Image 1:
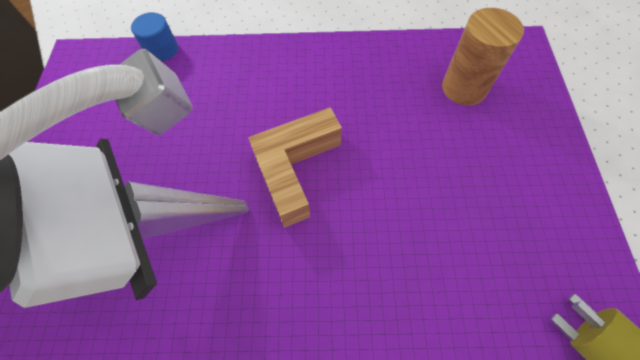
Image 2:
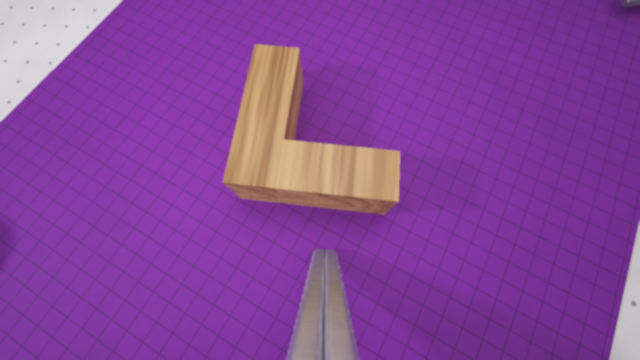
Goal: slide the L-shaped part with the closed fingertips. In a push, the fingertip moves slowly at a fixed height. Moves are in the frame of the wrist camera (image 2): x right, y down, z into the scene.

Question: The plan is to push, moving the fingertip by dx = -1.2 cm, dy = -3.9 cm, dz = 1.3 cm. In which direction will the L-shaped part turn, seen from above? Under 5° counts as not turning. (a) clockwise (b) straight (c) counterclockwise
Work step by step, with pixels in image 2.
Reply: The push goes from [325, 252] to [303, 175].
In image 2, it goes mostly up.
The center of mass is at [296, 146]. Projected to the push's height, it's at [298, 154].
The push's line passes through the center of mass.
Pushing up, through the center of mass, slides it with almost no turn.
Answer: b
